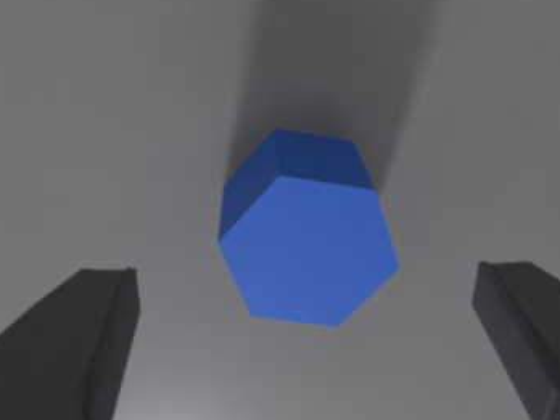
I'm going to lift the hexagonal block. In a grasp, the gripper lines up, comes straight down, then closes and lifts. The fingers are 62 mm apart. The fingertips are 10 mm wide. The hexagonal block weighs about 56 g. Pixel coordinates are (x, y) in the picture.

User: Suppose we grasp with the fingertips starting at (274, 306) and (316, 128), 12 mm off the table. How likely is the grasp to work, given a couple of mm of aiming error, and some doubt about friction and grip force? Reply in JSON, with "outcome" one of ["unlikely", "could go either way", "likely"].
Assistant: {"outcome": "likely"}
